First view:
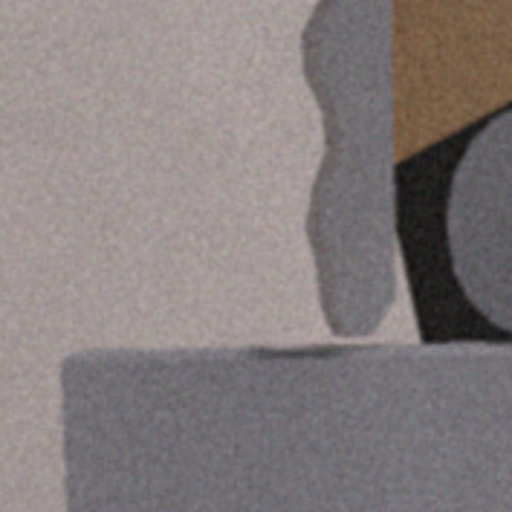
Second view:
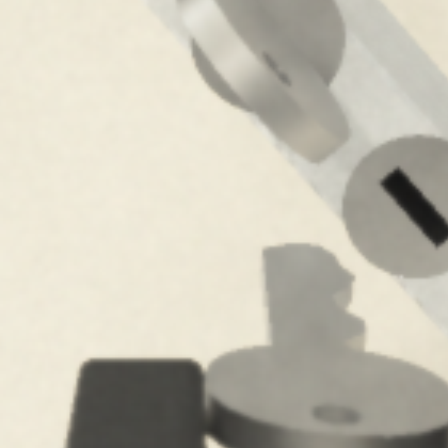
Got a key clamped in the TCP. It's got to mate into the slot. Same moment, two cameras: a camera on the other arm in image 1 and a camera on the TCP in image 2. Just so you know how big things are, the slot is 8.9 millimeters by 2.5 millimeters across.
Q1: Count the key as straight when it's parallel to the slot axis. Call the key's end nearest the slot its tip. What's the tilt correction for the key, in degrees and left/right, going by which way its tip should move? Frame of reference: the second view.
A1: 3° right

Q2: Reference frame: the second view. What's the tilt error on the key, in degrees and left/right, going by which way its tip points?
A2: 3° left

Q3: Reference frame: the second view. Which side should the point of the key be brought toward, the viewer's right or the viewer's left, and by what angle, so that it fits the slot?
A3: The viewer's right, 3°

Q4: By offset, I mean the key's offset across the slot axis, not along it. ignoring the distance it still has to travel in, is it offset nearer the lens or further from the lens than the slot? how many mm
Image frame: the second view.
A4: further from the lens, 4 mm

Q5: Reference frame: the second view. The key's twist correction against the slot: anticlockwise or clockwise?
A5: The twist correction is clockwise.

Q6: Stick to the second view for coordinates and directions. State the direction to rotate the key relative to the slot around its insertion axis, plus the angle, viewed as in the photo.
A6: clockwise, 43°

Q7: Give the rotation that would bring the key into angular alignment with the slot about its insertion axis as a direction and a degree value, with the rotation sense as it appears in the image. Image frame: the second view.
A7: clockwise 43 deg

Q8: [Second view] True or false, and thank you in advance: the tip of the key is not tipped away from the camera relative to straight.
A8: False

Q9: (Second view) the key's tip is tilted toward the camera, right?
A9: no

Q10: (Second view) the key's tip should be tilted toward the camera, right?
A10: yes

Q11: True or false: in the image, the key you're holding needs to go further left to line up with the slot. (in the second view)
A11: False

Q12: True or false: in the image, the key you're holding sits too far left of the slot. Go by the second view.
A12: True

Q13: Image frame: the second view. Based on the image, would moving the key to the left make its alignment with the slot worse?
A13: Yes
